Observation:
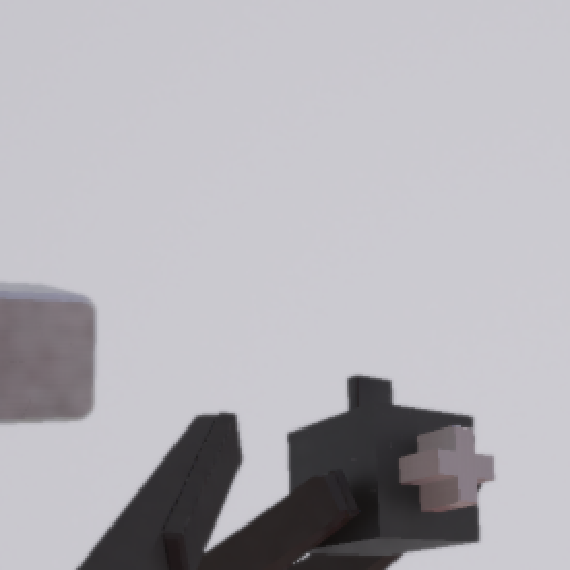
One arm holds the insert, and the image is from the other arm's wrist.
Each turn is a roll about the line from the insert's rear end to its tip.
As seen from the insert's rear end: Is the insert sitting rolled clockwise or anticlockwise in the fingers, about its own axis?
anticlockwise
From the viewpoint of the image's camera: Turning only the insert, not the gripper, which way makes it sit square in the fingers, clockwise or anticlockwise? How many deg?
anticlockwise, 13 degrees
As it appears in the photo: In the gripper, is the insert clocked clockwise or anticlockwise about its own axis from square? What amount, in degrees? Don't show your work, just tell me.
clockwise, 13 degrees
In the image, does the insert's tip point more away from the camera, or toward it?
toward
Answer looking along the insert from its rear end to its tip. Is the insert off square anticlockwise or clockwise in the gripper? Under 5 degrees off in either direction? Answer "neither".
anticlockwise
